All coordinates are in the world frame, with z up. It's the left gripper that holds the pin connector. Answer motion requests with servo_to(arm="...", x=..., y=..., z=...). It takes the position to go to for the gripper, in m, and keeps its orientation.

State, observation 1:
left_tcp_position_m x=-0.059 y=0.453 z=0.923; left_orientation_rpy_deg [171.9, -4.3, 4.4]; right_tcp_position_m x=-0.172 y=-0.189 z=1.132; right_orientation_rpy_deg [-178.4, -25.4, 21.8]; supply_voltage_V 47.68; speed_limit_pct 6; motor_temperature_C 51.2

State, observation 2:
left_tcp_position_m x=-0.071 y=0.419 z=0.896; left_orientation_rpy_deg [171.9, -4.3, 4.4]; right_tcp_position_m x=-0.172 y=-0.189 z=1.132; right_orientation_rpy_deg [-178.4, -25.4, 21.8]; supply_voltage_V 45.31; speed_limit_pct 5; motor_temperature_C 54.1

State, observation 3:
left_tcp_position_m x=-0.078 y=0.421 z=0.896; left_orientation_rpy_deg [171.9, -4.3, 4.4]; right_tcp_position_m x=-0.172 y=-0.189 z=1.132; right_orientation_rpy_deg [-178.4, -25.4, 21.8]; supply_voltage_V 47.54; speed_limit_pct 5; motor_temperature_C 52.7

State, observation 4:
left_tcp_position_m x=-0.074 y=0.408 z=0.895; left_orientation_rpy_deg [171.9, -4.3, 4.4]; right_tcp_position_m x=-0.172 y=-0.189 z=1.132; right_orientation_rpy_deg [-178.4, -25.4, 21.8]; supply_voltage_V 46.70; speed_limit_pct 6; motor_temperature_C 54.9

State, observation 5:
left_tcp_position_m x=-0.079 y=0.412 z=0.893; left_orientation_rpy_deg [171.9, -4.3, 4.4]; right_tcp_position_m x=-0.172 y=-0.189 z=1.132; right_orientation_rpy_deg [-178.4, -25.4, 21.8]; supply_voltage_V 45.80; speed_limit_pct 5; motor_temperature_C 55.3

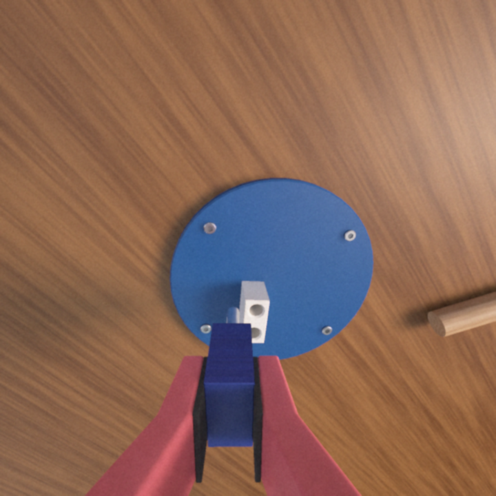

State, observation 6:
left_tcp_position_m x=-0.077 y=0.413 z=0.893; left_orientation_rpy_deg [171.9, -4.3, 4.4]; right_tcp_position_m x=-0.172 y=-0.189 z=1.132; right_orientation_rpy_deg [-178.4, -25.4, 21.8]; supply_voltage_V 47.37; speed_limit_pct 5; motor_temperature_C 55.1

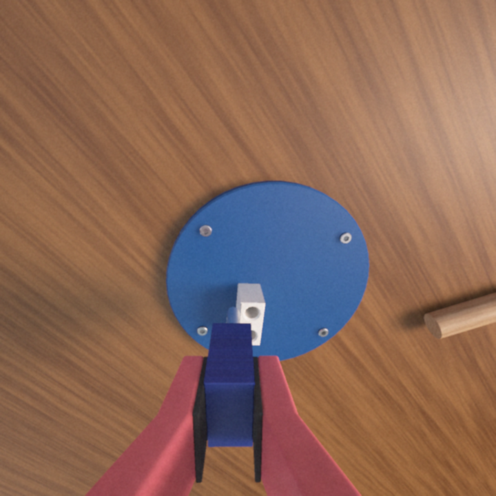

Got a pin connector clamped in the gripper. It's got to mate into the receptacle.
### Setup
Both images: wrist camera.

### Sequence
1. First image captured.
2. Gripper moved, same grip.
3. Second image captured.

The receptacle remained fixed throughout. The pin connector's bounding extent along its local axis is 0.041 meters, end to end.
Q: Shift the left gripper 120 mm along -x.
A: servo_to(arm="left", x=-0.197, y=0.413, z=0.893)
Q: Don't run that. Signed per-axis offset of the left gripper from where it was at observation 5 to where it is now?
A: x=0.002 y=0.001 z=0.000
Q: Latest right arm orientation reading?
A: [-178.4, -25.4, 21.8]
